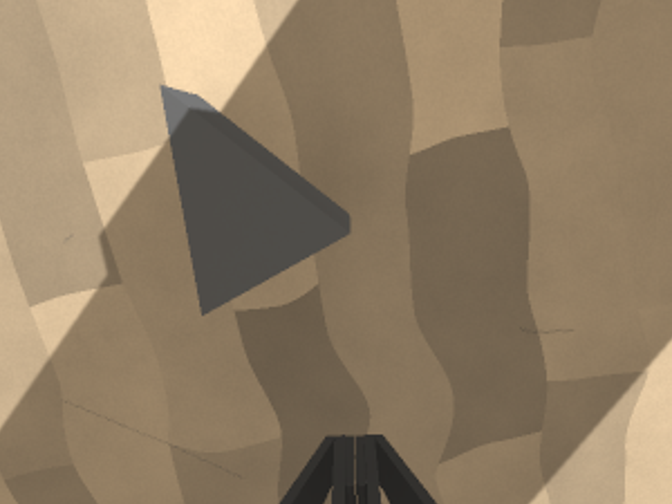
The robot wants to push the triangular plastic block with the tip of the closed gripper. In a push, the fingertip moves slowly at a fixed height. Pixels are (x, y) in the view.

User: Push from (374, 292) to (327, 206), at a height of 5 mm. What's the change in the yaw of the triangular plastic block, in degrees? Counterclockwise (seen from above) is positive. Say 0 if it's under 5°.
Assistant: 25
